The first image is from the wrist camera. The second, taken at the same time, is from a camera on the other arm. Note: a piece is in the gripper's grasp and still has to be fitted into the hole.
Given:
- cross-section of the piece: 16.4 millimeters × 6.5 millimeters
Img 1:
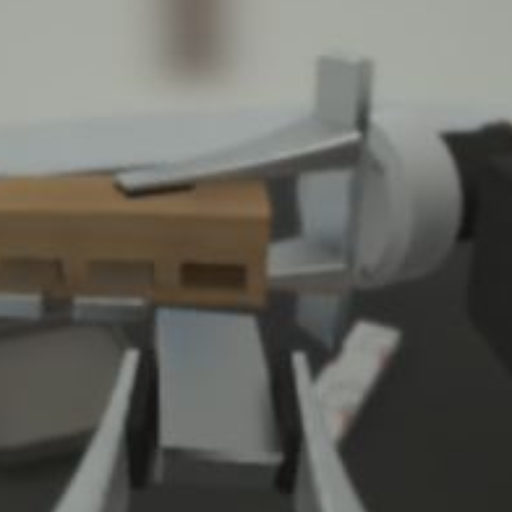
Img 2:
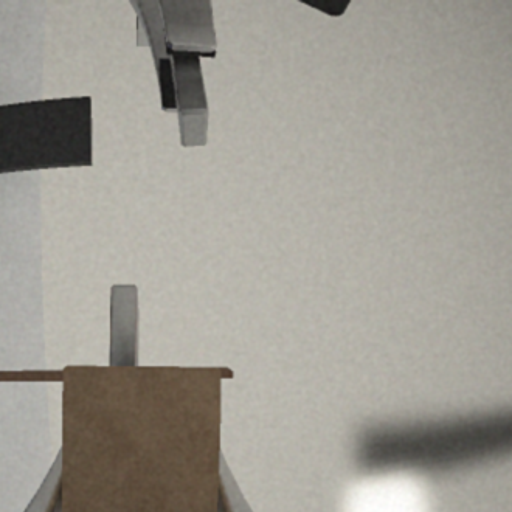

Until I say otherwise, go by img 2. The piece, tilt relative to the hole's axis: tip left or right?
right
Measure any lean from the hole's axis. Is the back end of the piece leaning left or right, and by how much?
Left, 2°
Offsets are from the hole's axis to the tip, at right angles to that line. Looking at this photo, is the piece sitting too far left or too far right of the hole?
It's sitting too far right.
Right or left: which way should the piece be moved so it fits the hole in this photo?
left
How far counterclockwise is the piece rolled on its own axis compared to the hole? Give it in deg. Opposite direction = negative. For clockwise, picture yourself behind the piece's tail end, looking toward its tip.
-6
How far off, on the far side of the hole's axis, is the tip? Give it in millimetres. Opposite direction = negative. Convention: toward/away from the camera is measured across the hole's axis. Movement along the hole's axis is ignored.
2.6
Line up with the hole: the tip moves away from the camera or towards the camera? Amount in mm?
2.6 mm towards
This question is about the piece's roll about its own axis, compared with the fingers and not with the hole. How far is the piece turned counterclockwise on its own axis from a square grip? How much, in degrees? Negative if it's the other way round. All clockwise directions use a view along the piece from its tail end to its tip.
-8
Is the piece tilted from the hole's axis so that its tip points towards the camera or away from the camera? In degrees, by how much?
5° away
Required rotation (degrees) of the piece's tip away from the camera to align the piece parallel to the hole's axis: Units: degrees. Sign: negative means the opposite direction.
-5
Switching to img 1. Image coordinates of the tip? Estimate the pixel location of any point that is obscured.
[204, 325]
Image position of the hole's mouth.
[214, 277]
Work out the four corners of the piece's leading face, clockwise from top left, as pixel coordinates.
[161, 308], [250, 316], [245, 342], [158, 334]
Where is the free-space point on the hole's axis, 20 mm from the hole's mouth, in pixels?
[213, 314]
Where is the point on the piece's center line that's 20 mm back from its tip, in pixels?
[212, 398]
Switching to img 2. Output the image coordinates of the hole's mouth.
[119, 370]
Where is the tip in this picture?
[194, 131]
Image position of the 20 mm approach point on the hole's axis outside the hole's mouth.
[120, 268]
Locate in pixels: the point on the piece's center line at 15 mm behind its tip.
[187, 83]
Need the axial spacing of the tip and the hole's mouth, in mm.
55.2
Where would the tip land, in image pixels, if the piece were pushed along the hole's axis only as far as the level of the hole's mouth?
[204, 371]
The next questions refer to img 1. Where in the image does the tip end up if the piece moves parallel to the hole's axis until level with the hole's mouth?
[209, 215]
